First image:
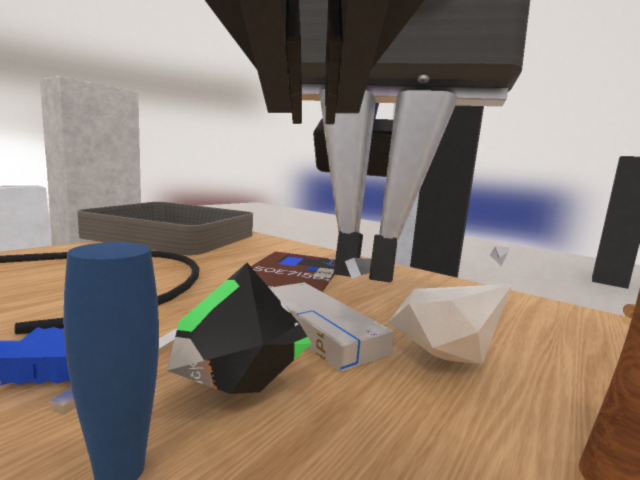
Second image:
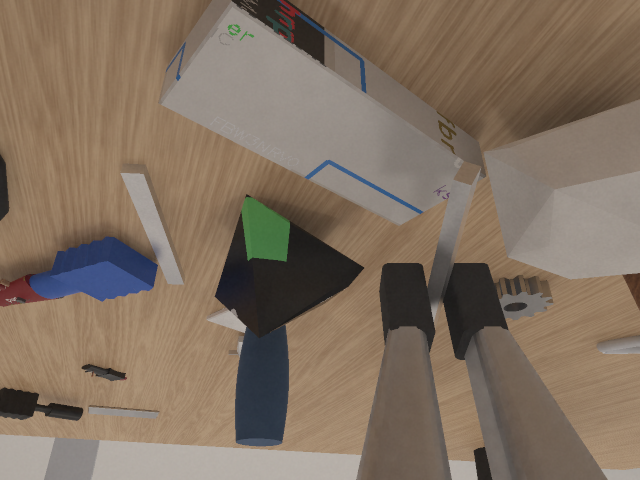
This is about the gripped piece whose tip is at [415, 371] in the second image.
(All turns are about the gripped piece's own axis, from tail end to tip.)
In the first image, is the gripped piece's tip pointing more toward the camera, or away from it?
Toward

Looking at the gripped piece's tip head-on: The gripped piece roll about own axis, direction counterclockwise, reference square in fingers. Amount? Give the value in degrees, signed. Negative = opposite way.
29.1
